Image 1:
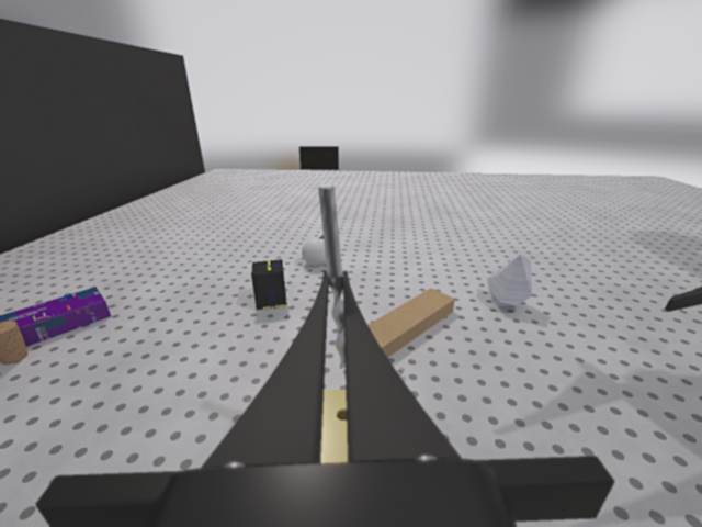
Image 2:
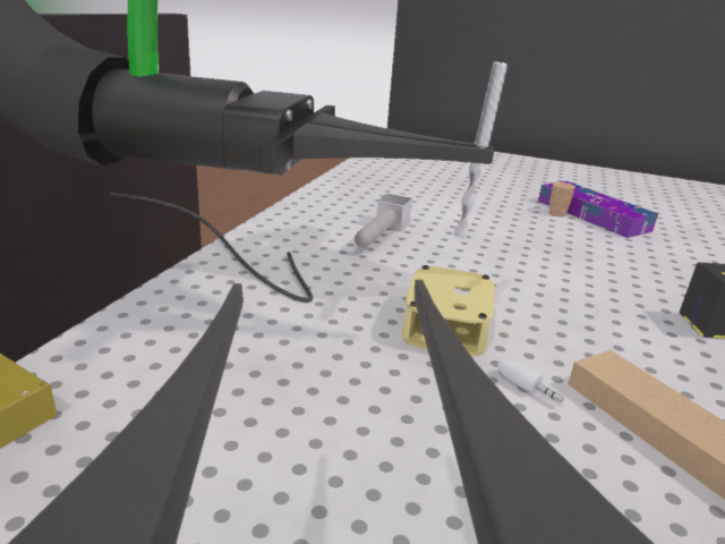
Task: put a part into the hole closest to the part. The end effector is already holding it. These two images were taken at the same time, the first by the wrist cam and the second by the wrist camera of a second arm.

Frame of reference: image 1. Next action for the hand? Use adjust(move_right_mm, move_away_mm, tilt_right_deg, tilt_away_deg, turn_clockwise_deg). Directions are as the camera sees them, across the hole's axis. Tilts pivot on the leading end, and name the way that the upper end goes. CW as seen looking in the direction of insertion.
adjust(-0.8, 5.7, 4, -4, 0)
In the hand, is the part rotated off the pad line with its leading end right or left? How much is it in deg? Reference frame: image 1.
3.7° right
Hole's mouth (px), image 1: (343, 414)
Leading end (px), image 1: (343, 364)
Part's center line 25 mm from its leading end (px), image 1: (339, 318)
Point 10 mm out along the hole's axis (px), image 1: (343, 401)
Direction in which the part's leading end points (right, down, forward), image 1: [0.07, 0.93, 0.37]
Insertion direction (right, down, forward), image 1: [0.01, 0.90, 0.43]
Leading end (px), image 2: (459, 236)
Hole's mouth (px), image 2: (459, 306)
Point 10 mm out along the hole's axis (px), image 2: (462, 290)
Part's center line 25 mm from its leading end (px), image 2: (470, 189)
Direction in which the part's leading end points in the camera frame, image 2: [-0.15, 0.91, 0.39]
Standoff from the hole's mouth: 40.1 mm
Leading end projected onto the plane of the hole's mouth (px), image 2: (449, 305)
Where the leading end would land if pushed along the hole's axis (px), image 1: (345, 423)
